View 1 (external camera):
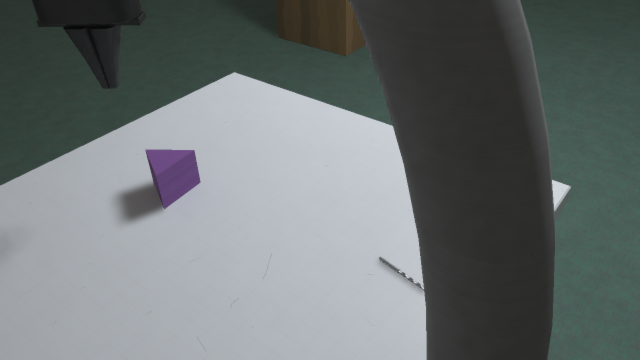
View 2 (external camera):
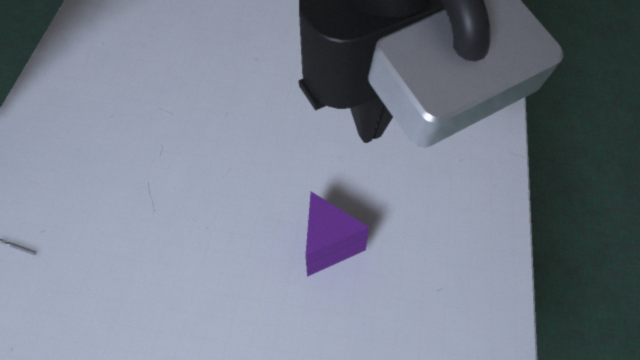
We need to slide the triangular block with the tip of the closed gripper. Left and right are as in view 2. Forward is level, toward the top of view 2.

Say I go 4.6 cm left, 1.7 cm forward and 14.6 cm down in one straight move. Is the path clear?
No
